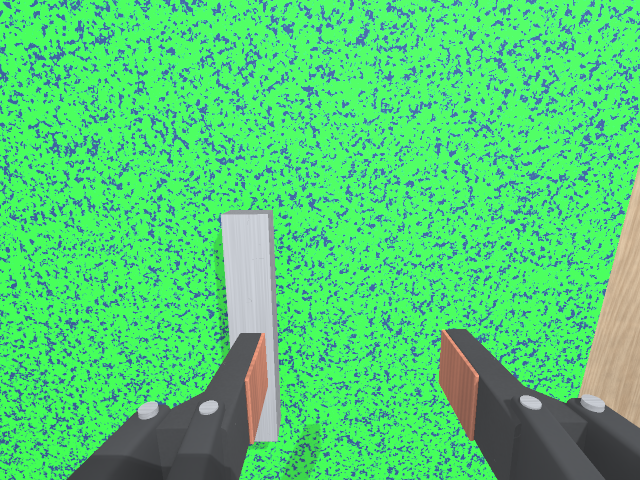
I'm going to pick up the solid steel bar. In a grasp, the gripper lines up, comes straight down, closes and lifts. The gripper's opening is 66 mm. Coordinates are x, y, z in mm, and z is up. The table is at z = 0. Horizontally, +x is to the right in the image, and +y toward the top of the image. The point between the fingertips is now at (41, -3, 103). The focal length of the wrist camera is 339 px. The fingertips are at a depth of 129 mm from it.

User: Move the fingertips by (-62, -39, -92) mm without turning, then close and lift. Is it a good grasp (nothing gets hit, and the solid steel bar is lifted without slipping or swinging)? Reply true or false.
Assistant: true

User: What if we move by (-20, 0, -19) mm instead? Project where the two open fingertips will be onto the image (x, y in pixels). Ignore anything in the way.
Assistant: (227, 335) and (378, 332)

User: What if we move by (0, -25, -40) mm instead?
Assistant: (280, 360) and (409, 357)
